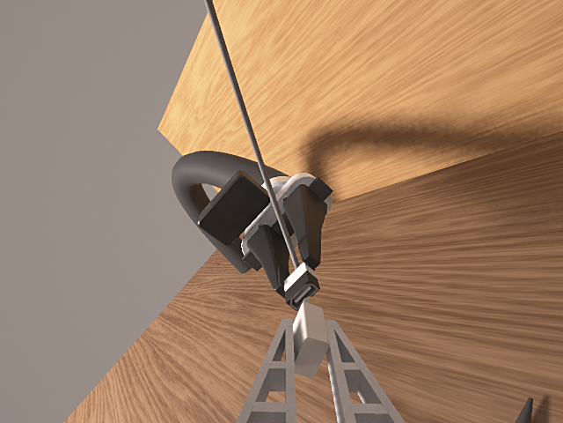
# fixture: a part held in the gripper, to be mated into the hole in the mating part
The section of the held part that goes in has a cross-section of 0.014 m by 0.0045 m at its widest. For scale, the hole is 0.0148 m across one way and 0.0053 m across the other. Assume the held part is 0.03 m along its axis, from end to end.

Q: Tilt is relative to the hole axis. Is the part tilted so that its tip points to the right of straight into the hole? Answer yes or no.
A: yes
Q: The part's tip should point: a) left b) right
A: a
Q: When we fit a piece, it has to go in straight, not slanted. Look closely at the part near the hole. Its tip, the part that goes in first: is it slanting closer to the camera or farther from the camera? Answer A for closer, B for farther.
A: A
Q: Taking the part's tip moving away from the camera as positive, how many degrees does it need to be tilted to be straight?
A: 2.4°
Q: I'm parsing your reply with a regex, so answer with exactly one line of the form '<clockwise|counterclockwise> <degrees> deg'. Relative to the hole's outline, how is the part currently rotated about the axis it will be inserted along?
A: counterclockwise 23.2 deg
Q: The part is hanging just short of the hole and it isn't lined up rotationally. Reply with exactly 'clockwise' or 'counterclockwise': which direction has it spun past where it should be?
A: counterclockwise
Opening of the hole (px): [302, 295]
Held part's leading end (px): [304, 308]
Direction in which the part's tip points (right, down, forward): [0.01, -0.30, 0.95]
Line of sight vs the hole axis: 31.2°
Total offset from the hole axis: 0 mm
